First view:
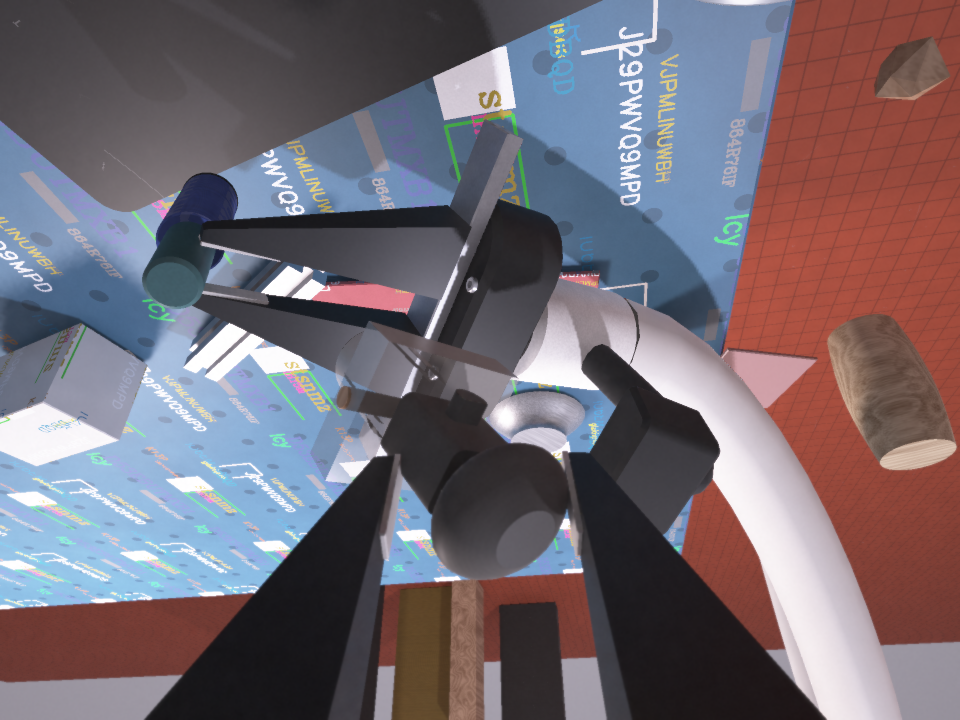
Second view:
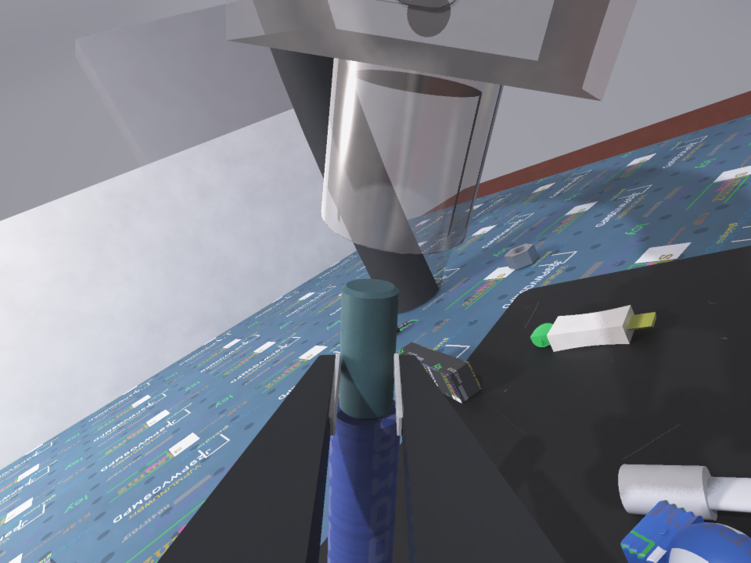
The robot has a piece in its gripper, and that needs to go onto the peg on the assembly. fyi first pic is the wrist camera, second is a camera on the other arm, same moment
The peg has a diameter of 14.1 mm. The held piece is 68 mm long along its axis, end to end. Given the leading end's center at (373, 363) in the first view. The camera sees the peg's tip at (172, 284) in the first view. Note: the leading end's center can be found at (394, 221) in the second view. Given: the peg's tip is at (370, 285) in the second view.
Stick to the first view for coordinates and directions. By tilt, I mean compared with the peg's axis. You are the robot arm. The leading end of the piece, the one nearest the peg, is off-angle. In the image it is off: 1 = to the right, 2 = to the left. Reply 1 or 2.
2

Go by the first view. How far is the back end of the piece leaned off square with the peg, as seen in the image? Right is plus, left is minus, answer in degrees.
15°

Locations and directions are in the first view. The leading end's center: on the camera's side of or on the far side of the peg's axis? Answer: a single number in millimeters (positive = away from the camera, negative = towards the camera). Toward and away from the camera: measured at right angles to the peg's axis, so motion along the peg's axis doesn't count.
7

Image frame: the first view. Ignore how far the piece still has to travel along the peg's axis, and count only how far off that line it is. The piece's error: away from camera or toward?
Away from the camera.

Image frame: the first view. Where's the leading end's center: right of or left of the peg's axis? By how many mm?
48 mm right

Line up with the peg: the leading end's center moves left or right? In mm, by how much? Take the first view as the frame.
48 mm left

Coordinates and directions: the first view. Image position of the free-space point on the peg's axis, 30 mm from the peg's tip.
(149, 337)

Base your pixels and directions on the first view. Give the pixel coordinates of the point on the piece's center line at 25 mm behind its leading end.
(416, 413)

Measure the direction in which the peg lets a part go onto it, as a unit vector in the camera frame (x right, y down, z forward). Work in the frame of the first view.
[-0.26, -0.46, 0.85]

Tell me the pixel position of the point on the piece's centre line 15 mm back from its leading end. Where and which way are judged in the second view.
(413, 105)

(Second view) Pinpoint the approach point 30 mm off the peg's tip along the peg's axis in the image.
(375, 157)

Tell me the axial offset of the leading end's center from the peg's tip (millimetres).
23

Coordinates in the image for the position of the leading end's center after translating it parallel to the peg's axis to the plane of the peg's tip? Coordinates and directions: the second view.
(386, 380)

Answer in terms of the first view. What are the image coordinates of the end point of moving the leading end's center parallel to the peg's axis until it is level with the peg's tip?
(363, 324)

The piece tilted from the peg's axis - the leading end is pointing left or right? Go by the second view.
Left

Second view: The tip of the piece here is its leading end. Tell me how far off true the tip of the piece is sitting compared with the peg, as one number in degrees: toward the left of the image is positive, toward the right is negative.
6°

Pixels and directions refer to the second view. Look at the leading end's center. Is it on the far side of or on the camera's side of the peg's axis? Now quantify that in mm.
49 mm to the camera's side

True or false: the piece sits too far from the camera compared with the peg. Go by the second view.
False
